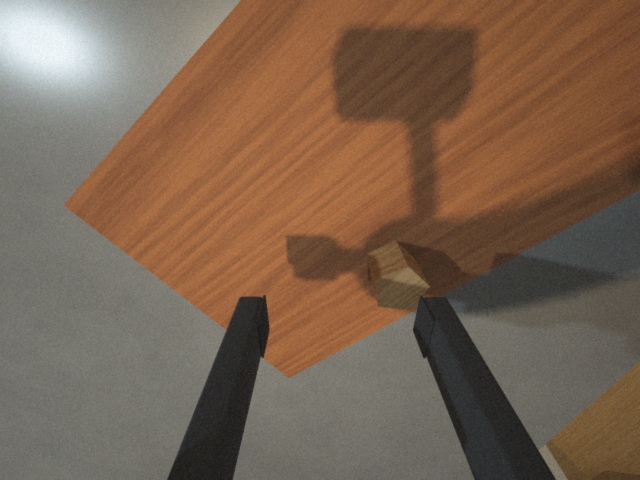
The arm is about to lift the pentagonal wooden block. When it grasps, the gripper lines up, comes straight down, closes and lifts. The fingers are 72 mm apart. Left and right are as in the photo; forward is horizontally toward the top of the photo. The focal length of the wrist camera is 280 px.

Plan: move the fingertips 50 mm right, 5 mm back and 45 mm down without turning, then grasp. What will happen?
It's held firmly, and lifts cleanly.
